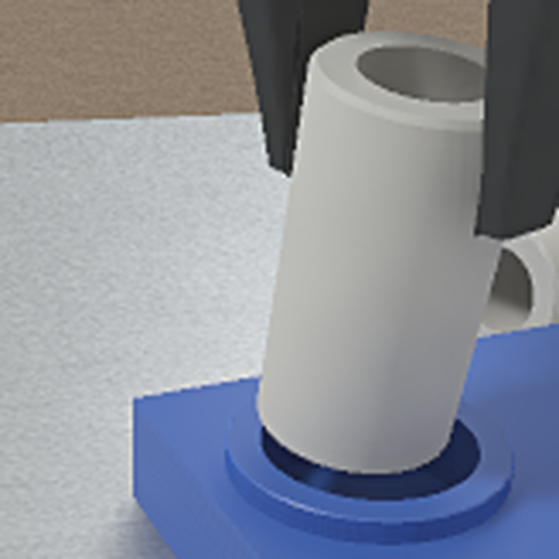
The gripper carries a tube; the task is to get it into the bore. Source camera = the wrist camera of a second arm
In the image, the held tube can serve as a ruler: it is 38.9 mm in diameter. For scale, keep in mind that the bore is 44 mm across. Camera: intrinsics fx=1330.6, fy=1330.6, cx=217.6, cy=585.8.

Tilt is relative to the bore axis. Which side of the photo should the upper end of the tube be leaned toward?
The left.

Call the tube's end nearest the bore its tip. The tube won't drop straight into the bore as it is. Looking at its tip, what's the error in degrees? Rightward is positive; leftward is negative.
-5°

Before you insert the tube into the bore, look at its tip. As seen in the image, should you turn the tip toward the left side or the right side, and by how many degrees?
The right side, 5 degrees

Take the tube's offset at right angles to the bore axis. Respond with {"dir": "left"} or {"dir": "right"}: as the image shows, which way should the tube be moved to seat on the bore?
{"dir": "right"}

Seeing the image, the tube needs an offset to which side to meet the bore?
The right

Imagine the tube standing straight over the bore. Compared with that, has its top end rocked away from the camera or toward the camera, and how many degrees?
Toward the camera, 6 degrees.

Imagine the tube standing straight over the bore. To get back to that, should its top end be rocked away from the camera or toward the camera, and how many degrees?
Away from the camera, 6 degrees.

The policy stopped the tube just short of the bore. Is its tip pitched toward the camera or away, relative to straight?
Its tip is pitched away from the camera.

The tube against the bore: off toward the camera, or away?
away

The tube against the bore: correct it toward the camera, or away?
toward the camera

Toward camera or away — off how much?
3 mm away from the camera.
